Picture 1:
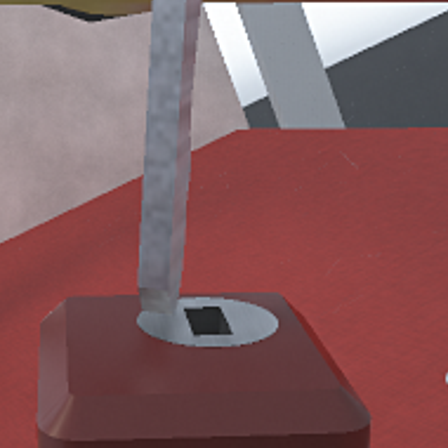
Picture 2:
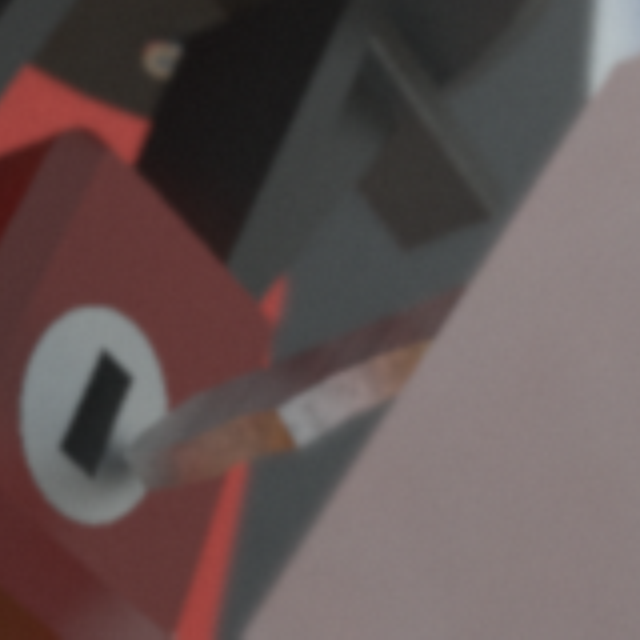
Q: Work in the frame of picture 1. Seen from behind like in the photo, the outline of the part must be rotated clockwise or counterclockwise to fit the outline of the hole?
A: counterclockwise
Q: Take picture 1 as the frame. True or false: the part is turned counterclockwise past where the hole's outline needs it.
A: False
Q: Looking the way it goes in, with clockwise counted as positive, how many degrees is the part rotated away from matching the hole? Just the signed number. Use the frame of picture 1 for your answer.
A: +20
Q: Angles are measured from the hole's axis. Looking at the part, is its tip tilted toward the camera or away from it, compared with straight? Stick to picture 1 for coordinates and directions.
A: away
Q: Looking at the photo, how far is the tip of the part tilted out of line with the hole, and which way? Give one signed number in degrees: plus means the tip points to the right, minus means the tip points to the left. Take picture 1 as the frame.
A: -3°
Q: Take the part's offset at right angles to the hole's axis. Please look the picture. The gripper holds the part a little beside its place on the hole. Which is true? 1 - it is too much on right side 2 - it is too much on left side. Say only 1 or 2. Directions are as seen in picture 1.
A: 2
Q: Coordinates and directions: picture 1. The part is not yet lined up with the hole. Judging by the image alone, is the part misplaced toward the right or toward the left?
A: Toward the left
